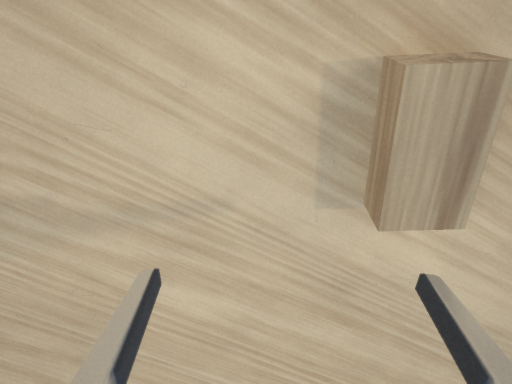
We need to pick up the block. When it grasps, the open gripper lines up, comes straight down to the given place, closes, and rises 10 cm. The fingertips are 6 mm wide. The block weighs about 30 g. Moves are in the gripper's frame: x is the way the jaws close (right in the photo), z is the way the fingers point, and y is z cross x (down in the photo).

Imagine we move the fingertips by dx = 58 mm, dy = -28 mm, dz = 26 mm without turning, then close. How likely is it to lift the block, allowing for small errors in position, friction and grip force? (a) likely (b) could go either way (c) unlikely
c

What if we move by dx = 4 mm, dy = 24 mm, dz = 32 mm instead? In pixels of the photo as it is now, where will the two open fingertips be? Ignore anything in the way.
[197, 264] and [381, 267]

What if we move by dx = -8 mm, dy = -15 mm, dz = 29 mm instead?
[153, 187] and [370, 191]

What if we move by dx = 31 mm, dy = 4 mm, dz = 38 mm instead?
[263, 218] and [453, 221]

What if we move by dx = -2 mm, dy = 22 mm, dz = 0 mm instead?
[161, 324] and [393, 328]
